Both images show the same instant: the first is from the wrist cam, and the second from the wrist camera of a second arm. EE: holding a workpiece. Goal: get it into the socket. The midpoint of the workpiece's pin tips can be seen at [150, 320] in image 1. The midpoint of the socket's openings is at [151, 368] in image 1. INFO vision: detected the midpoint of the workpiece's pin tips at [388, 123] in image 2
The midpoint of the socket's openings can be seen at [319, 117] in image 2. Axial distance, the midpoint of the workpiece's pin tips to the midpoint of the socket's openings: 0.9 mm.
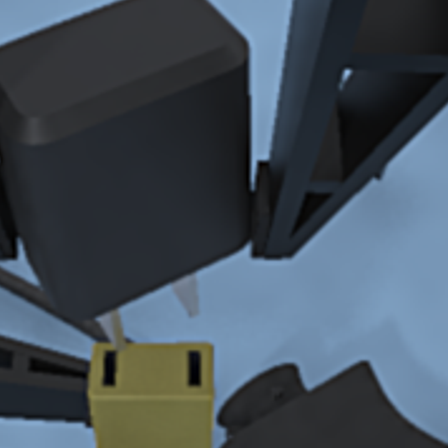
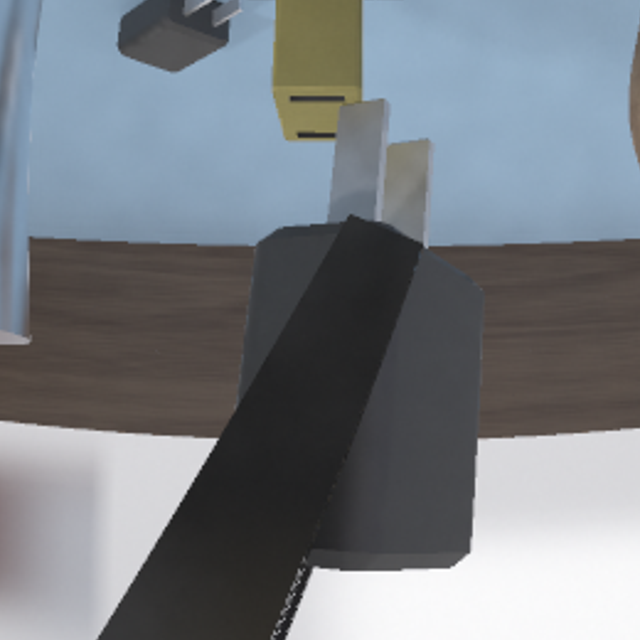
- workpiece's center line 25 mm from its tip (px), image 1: [133, 214]
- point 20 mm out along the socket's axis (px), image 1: [147, 280]
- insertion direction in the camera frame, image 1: [0.01, 0.67, 0.74]
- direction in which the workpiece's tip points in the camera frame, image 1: [0.07, 0.61, 0.79]
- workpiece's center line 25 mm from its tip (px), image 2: [373, 315]
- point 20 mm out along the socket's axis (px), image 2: [316, 271]
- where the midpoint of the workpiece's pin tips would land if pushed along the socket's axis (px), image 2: [388, 116]
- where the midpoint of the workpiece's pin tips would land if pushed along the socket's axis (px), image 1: [150, 323]
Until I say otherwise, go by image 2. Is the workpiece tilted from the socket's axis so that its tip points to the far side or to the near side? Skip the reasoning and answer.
far side
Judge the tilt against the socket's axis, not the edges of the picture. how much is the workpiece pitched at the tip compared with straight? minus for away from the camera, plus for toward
-3°
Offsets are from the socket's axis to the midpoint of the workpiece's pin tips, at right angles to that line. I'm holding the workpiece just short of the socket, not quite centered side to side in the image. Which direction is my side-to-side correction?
Leftward.
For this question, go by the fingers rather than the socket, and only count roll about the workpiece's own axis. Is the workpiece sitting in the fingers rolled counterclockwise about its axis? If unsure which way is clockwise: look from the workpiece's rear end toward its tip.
yes
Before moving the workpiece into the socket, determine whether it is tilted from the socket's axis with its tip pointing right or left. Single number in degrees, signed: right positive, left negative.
5
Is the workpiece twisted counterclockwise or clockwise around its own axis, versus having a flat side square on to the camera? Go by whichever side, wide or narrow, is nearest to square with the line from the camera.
counterclockwise
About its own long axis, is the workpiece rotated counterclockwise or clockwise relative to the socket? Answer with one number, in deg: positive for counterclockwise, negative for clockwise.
28
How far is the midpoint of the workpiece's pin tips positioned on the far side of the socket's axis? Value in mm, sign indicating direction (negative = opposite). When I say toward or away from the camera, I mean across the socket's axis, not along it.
-0.6
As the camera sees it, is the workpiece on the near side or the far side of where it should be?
the near side
